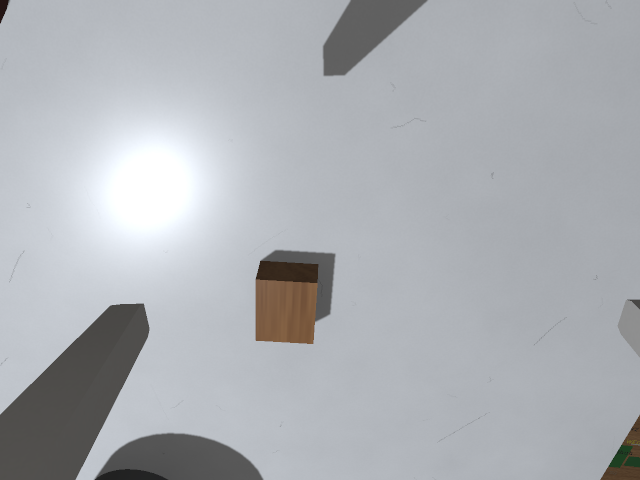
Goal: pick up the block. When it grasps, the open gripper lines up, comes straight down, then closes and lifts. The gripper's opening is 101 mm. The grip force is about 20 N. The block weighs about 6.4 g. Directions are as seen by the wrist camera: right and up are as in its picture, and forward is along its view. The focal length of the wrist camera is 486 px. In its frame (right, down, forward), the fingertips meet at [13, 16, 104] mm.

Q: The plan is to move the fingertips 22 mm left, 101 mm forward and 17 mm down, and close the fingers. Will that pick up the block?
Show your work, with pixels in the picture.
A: Open fingertips: [180, 318] and [419, 316]
Their height above the table: 8 mm
Way in: clear.
The fingers overlap it by 7 mm from their tips.
Width at the pads: 23 mm
Once gripped, the pads press on it head-on.
Weight: about 6.4 g
Center of mass: [286, 302], 7 mm horizontally from the middle of where it's gripped
The pads can hold that.
Answer: Yes

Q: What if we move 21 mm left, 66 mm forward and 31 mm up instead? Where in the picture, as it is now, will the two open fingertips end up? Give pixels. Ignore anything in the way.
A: [152, 200] and [442, 196]

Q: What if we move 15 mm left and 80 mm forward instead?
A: [182, 283] and [449, 281]

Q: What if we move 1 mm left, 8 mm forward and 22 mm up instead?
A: [156, 216] and [598, 210]

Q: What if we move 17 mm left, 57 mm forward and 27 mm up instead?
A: [156, 207] and [461, 203]

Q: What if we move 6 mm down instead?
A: [146, 344] and [621, 341]

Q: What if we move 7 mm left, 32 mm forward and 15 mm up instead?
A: [161, 246] and [523, 242]

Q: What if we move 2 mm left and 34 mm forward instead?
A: [180, 298] and [538, 295]
